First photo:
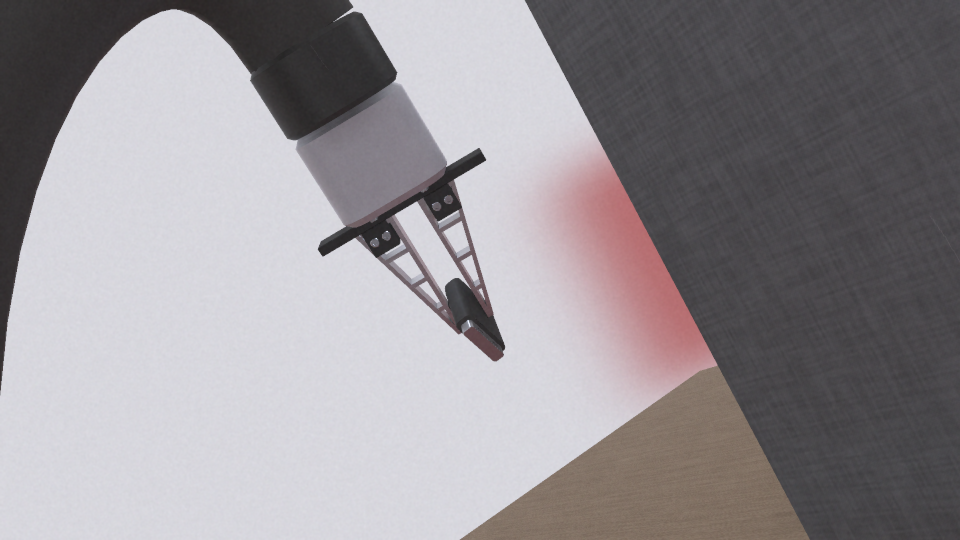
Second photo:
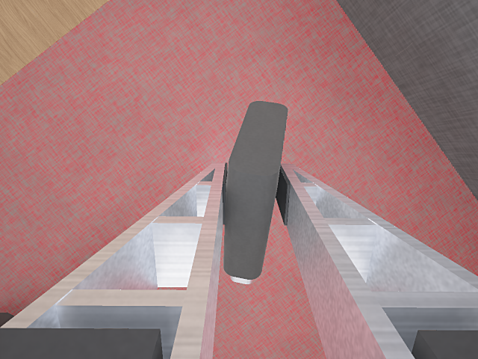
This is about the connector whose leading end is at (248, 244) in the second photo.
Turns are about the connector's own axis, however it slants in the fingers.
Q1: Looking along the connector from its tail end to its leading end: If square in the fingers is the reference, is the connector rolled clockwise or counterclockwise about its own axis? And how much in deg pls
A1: Clockwise, 11 deg

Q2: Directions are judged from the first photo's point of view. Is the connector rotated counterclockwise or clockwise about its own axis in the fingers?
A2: Counterclockwise

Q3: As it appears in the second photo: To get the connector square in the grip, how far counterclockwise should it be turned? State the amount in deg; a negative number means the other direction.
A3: 11

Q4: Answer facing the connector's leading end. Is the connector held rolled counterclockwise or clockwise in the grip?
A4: Counterclockwise
